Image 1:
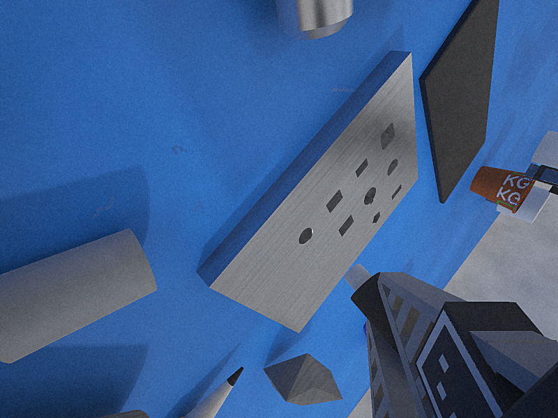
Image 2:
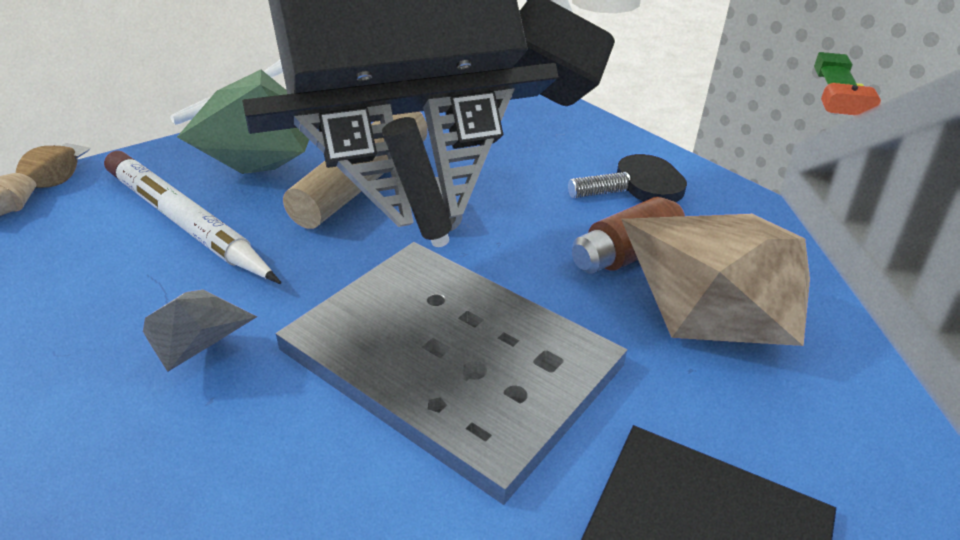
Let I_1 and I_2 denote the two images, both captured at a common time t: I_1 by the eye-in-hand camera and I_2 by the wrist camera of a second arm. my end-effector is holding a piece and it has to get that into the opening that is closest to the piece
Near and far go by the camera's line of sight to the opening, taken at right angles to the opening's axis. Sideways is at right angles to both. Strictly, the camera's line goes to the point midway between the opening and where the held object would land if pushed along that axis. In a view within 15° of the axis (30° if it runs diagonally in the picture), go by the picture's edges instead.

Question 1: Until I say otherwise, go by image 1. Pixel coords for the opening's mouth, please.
(306, 236)
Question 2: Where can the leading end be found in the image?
(351, 270)
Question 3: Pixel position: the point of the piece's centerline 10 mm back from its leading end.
(376, 297)
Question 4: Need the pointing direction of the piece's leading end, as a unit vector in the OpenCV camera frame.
[-0.57, -0.65, 0.50]
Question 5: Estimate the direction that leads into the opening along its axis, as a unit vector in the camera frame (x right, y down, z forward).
[-0.65, -0.42, 0.63]
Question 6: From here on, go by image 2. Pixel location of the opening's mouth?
(435, 299)
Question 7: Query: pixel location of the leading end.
(441, 241)
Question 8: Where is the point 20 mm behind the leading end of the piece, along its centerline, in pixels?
(425, 198)
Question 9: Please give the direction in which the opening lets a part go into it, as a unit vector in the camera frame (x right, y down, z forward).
[-0.02, 0.78, 0.62]
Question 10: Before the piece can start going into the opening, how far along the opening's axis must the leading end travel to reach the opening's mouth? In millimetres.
23.6 mm
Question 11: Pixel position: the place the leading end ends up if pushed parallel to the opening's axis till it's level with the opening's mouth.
(441, 290)
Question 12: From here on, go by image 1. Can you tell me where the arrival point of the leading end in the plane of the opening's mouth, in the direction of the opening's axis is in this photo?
(297, 233)
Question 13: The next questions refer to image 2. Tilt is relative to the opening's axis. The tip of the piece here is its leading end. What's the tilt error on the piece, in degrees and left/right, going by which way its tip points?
16° right
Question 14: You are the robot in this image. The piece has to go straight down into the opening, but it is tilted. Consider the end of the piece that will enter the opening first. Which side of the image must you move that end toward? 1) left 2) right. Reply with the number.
1
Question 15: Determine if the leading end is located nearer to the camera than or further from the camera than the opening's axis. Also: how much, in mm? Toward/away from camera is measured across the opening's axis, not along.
5.5 mm further
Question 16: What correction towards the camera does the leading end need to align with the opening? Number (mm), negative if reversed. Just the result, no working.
5.5
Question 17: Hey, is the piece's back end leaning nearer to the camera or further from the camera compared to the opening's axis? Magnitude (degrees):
1° nearer
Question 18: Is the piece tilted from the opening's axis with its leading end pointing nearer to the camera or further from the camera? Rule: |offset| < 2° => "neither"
neither
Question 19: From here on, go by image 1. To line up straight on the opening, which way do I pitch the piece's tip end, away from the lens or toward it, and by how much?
Away from the lens, 9°
